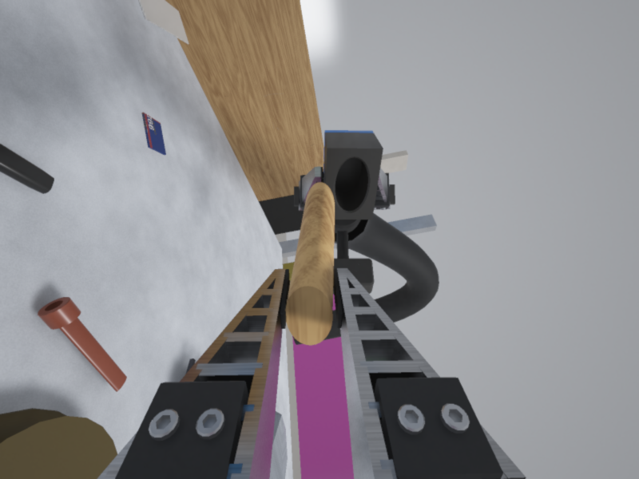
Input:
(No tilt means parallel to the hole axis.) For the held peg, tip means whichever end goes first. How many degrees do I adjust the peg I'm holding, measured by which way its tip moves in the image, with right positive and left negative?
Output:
-4°

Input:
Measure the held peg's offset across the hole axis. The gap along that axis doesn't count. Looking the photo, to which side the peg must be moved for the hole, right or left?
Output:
Right

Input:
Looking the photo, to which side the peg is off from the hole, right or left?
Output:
Left

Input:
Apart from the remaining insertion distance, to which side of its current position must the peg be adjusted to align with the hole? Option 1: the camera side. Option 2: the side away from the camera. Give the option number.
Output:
2

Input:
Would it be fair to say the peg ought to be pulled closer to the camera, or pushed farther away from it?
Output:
pushed

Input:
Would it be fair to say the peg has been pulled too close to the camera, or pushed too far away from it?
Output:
pulled
